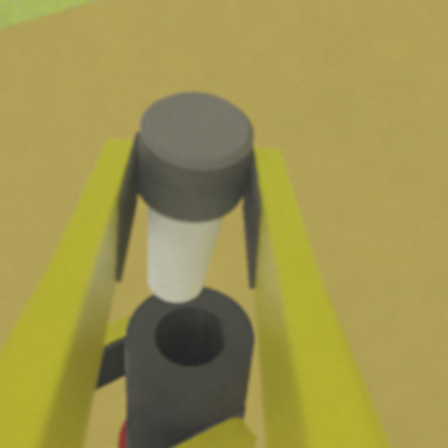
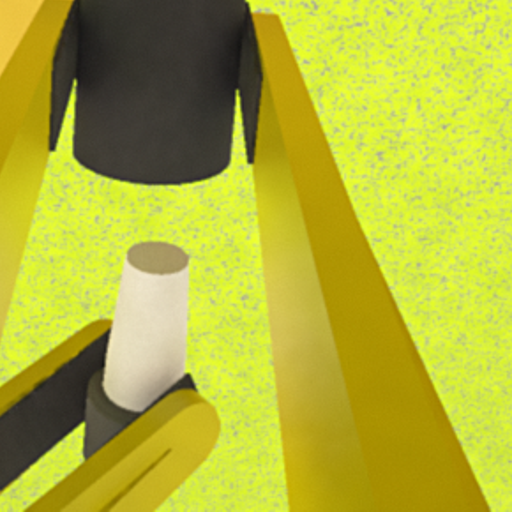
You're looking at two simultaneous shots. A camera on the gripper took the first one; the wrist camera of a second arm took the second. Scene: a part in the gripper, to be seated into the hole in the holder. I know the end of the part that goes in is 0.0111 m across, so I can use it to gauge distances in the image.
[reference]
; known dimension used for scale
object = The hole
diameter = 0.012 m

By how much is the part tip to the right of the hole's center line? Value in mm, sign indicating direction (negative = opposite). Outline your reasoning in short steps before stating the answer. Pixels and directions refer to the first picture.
Leading end at x=175, y=279, hole at x=190, y=335
Gap along the axis ≈ 14.3 mm
Pushed straight in, it lands at x=172, y=334
Its miss has a component of 17.6 px to the left
Scale that way ≈ 6.02 px/mm
Offset = 17.6 / 6.02 = 2.9 mm
So: -2.9
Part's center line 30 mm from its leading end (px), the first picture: x=196, y=140
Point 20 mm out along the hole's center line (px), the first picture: x=195, y=258
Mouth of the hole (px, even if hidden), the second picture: x=152, y=152
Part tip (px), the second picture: x=157, y=257
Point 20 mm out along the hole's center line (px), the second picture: x=142, y=285
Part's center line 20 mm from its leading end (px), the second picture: x=143, y=380
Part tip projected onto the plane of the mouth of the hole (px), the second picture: x=165, y=159
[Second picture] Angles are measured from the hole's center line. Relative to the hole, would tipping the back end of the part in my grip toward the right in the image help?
Yes
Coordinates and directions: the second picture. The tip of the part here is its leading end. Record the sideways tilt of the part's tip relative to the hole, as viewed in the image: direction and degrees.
Right, 2°
